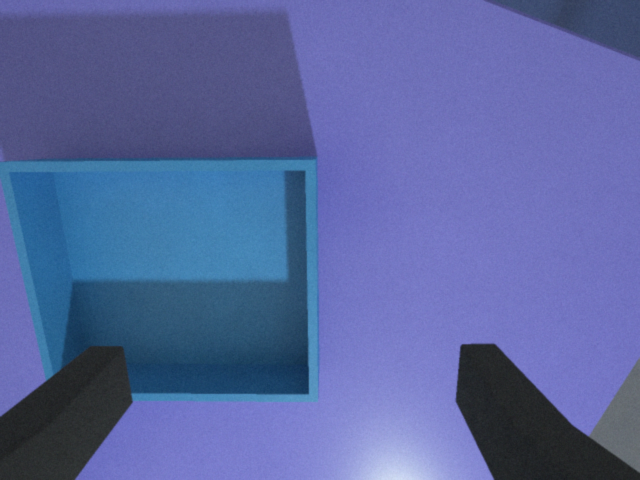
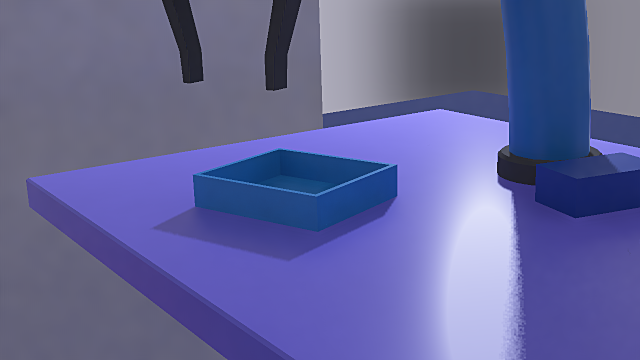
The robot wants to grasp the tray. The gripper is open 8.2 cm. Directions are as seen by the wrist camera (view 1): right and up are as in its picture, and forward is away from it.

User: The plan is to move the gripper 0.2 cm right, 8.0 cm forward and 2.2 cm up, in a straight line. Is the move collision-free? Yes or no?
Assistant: Yes

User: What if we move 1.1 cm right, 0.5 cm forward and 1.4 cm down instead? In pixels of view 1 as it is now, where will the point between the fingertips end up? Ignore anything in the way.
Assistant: [333, 421]

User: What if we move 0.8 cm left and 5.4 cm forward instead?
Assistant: [282, 325]

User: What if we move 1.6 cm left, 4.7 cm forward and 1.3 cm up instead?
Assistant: [259, 294]

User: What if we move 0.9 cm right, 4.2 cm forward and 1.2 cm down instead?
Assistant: [324, 365]
